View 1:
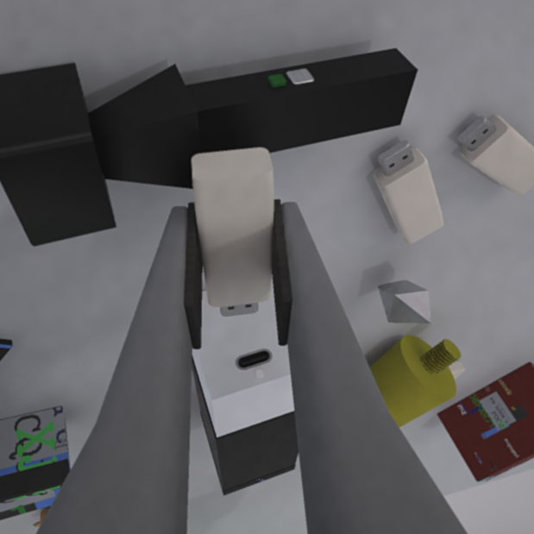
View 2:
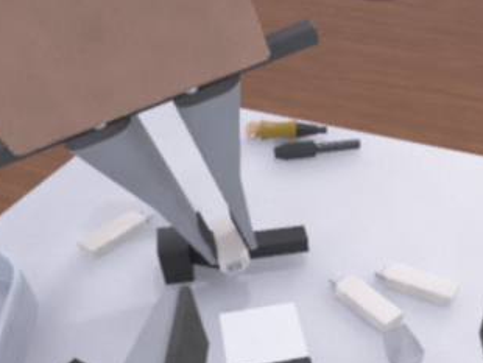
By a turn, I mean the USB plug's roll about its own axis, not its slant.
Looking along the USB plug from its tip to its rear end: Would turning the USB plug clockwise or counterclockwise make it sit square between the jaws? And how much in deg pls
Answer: Counterclockwise, 5 degrees

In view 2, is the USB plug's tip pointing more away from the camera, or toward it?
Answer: Toward

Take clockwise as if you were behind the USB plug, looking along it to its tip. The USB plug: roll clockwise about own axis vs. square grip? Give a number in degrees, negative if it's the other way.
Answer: -5

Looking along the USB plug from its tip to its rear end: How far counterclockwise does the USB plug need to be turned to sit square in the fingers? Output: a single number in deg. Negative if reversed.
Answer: 5
